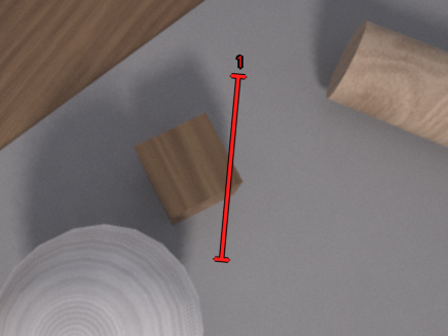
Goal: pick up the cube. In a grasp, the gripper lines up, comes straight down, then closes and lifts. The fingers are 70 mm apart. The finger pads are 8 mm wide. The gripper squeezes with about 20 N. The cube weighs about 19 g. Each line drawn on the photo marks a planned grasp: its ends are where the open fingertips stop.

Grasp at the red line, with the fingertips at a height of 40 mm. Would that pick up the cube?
No.
